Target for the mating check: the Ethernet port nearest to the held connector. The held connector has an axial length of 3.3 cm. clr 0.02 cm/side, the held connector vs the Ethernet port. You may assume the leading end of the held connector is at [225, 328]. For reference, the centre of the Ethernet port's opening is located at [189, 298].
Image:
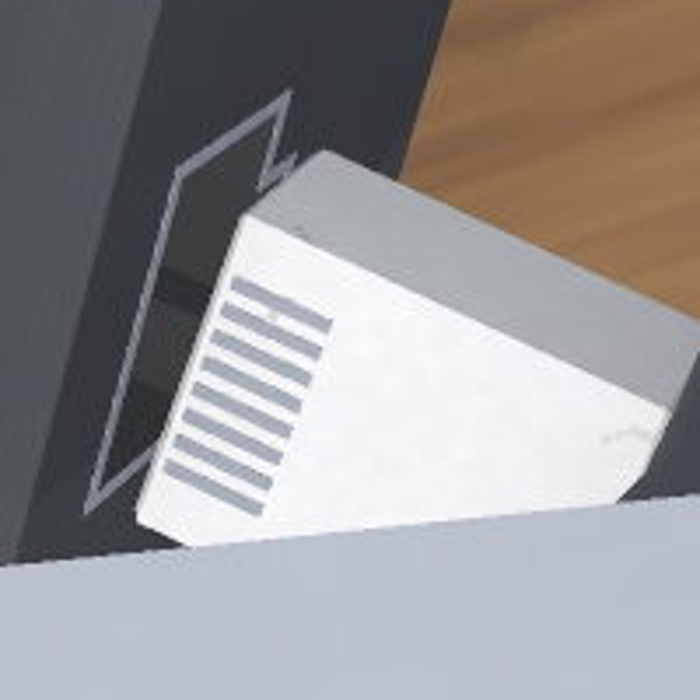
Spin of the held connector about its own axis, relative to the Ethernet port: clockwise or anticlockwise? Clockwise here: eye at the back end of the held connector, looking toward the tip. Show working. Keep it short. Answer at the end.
Across its tip, its midline runs from [172, 474] to [280, 177]
Matched to the Ethernet port, that would run from [175, 471] to [277, 180]
So it's rolled about 2° clockwise
Final answer: Clockwise
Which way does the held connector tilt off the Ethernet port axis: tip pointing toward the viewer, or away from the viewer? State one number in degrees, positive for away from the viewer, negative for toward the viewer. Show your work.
Tip at [225, 328]
10 mm back along its center line: [497, 456]
If it were straight, that would be at [496, 449]
The difference has a component of 4.7 px away from the viewer
At about 5.88 px/mm, that's 4.7 / 5.88 = 0.8 mm
Its back end leans asin(0.8 / 10) = 5° that way, so its tip points toward the viewer
Final answer: -5
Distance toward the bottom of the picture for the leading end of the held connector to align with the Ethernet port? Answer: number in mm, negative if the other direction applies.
-0.4
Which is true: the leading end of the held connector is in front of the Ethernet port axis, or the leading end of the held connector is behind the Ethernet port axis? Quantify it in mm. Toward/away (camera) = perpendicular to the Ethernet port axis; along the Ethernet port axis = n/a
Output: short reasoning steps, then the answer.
Tip at [225, 328], Ethernet port at [189, 298]
Gap along the axis ≈ 1.8 mm
Pushed straight in, it lands at [178, 307]
Its miss has a component of 5.3 px toward the viewer
Scale that way ≈ 9.35 px/mm
Offset = 5.3 / 9.35 = 0.6 mm
Final answer: In front, 0.6 mm
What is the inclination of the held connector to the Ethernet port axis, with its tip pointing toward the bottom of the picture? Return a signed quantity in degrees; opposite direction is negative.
-1
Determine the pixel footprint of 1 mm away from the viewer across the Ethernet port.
9.3
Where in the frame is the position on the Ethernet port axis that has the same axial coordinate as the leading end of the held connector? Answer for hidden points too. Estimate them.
[235, 318]
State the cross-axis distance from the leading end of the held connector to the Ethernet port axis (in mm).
0.7 mm
